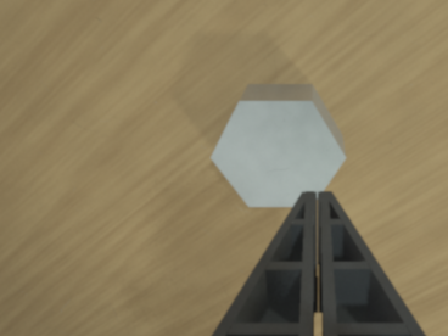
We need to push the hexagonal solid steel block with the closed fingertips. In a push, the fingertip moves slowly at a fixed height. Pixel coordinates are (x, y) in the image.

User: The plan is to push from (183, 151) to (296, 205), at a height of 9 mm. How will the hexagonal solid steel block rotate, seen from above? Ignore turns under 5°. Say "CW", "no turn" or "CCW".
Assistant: CCW
